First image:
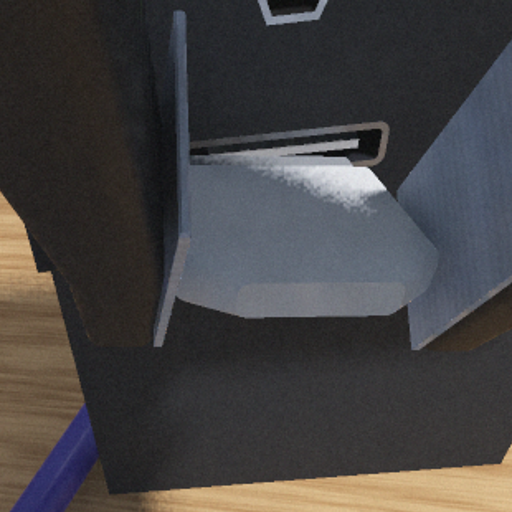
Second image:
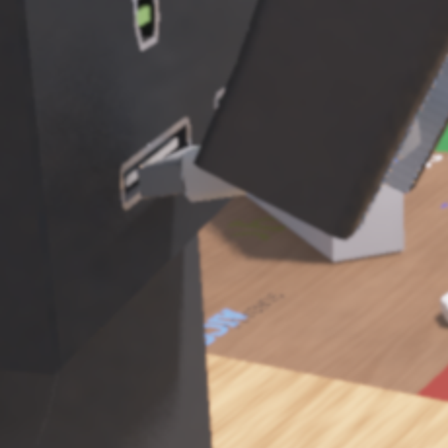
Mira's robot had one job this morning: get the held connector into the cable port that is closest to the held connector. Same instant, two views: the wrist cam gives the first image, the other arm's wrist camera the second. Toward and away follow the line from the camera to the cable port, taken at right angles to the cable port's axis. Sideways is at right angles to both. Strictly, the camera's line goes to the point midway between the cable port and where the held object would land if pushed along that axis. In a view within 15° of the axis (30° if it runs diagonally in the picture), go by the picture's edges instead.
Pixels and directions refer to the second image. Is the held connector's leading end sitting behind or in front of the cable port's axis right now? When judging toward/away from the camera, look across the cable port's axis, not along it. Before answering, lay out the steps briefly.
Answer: The second image: leading end at (166, 171), cable port at (157, 161)
The first image: leading end at (252, 170), cable port at (283, 153)
Let g be the gap along the axis, d the offset away from the second image's camera, and s the offset downward in the second image
s ≈ 1.7 mm
In the second image it looks 1.5 mm out along the axis: 0.94 g + 0.35 d = 1.5
In the first image it looks -5.2 mm across the axis (right is positive): 0.83 d - 0.56 s = -5.2
Solving: g = 3.5 mm, d = -5.1 mm
Answer: in front
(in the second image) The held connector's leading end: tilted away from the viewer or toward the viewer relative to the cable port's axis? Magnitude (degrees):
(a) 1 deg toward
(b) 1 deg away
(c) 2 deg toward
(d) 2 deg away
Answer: c
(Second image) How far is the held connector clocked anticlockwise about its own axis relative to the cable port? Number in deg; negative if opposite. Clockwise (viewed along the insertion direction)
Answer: -9
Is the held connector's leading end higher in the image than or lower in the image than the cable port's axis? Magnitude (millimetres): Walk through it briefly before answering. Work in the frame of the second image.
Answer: Leading end at (166, 171), cable port at (157, 161)
Gap along the axis ≈ 3.6 mm
Pushed straight in, it lands at (145, 171)
Its miss has a component of 10.1 px toward the bottom of the picture
Scale that way ≈ 6.1 px/mm
Offset = 10.1 / 6.1 = 1.7 mm
Answer: lower, 1.7 mm
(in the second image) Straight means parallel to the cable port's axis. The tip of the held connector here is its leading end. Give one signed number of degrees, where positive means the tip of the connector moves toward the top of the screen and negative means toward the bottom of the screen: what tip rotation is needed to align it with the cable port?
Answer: 10
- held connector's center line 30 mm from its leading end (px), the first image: (302, 265)
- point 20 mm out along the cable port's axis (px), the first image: (305, 229)
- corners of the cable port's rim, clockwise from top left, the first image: (188, 148), (383, 127), (377, 159), (189, 178)
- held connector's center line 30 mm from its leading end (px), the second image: (355, 143)
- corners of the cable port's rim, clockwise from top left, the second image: (122, 172), (186, 122), (188, 151), (124, 204)
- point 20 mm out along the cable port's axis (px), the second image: (276, 164)
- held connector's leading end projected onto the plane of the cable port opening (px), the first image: (249, 158)
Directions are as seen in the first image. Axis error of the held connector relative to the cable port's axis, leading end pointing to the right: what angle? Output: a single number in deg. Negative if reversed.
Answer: -7
